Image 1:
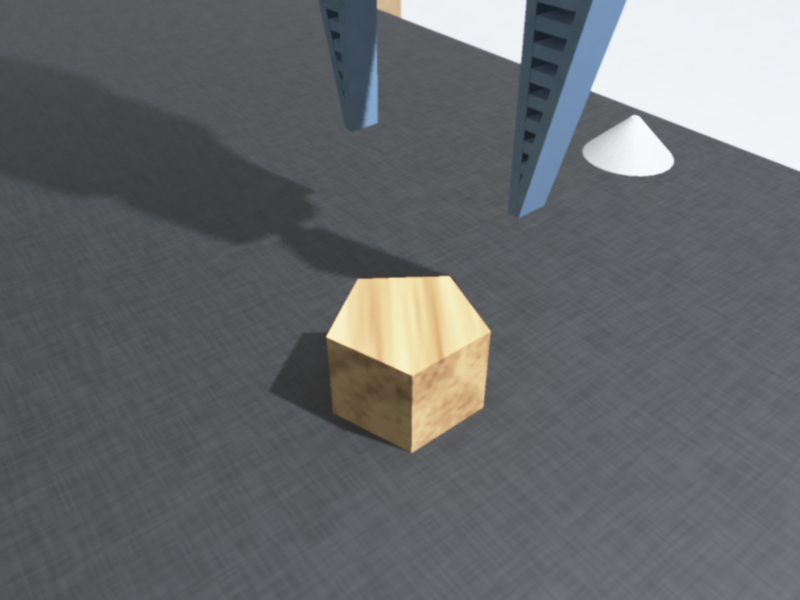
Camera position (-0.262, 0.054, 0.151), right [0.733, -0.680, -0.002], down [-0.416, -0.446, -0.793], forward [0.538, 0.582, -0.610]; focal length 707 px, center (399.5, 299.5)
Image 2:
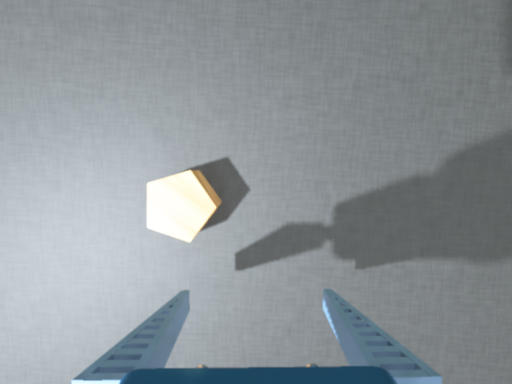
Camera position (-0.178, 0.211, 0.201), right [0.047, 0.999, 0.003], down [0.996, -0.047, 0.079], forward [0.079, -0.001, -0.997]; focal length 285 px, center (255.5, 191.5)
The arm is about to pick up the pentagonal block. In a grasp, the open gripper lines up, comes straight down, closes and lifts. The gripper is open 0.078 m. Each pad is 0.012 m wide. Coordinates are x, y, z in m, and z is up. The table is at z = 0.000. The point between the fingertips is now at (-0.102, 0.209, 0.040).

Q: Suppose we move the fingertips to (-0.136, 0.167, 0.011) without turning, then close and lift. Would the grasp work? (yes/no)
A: no

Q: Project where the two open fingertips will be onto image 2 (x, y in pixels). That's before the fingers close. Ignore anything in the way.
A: (134, 235) and (249, 233)

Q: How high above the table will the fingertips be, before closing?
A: 0.011 m
